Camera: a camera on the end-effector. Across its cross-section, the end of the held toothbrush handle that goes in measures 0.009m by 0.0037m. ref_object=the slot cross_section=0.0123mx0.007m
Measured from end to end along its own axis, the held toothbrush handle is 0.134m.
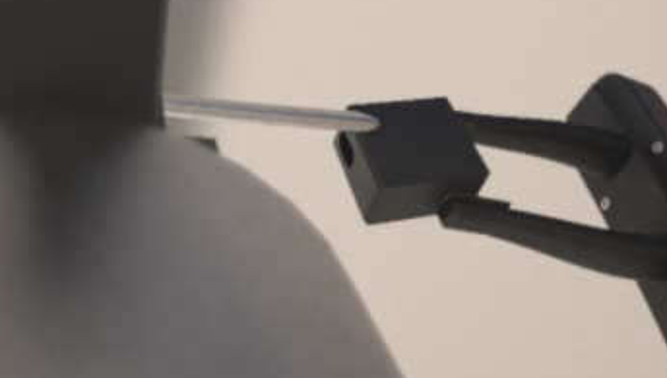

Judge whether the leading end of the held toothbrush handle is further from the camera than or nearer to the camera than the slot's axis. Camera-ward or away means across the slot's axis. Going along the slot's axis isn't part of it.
Nearer
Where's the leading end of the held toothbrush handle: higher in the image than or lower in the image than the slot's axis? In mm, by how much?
Higher, 6.8 mm
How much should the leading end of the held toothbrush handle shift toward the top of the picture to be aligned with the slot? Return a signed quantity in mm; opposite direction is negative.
-6.8
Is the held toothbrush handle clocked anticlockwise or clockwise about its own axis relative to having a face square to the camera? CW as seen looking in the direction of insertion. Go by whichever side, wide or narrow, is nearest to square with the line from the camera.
Clockwise
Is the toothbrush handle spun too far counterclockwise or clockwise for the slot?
Counterclockwise
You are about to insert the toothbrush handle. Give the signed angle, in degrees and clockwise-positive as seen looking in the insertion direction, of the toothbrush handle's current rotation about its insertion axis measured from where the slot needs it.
-28°
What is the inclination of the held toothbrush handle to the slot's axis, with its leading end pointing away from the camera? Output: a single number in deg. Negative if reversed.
7
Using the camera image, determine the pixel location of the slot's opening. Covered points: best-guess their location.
[346, 149]
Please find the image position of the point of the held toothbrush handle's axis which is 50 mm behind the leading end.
[190, 107]
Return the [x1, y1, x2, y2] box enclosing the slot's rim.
[338, 131, 354, 167]
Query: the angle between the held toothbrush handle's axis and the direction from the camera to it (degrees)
58°
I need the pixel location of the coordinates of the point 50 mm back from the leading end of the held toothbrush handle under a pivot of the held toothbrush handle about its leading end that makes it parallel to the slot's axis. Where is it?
[183, 134]
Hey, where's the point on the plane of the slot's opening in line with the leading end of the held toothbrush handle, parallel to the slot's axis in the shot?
[385, 121]
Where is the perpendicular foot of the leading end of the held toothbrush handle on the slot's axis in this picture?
[335, 150]
